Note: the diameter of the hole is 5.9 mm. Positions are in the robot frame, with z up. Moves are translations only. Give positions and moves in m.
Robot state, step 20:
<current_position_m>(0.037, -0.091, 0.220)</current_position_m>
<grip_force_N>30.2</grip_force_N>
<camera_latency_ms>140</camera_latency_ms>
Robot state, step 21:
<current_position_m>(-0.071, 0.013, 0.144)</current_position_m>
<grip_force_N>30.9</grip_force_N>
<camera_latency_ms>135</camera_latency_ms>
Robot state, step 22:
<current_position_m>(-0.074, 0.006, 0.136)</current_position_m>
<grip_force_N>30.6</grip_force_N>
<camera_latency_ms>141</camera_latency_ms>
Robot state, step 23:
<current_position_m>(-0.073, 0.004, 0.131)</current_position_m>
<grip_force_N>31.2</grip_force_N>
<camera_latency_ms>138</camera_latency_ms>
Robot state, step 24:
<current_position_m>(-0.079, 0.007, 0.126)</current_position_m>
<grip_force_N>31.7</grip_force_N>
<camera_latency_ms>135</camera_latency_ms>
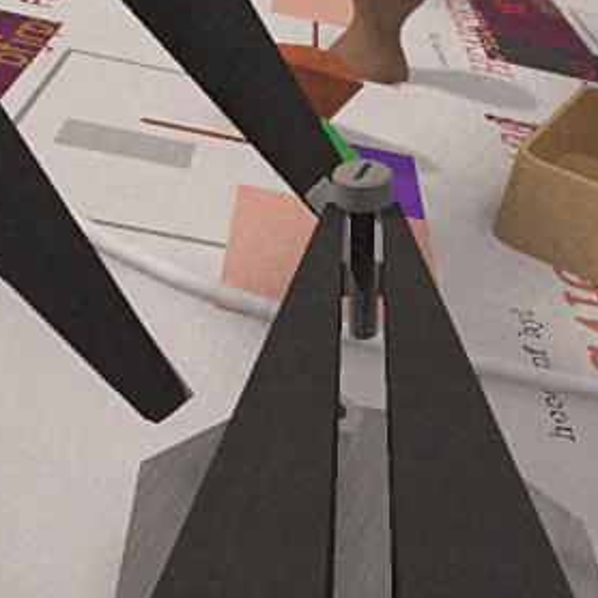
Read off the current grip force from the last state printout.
31.7 N
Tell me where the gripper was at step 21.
(-0.071, 0.013, 0.144)
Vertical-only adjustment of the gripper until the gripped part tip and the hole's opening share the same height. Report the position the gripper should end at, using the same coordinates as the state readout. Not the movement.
(-0.079, 0.007, 0.103)
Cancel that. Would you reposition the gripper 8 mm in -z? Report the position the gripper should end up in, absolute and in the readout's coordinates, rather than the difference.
(-0.079, 0.007, 0.118)
